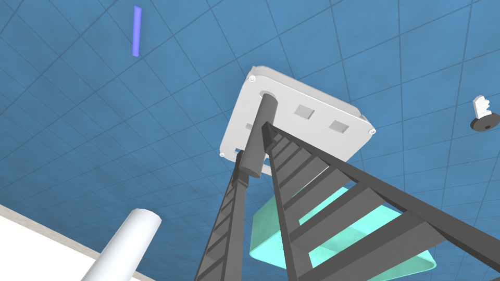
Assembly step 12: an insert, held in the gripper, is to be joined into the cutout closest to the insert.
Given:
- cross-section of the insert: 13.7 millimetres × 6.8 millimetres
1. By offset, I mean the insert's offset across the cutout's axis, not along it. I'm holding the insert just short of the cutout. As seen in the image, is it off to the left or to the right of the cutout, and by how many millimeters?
To the right, 3 mm

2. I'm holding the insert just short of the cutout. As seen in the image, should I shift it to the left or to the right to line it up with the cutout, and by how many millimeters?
To the left, 3 mm

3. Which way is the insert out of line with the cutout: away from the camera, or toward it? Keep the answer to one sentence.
It is out of line toward the camera.

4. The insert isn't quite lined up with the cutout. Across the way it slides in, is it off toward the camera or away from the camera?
toward

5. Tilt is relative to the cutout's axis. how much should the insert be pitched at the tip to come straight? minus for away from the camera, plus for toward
-16°

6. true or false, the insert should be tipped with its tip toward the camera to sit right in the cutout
false

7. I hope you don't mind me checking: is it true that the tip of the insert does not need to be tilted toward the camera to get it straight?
Yes

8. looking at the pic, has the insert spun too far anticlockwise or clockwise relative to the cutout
clockwise

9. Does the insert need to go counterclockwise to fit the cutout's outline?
Yes

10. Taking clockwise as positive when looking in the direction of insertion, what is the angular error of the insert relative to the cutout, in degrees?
17°

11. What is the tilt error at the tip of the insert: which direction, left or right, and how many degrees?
Right, 7°
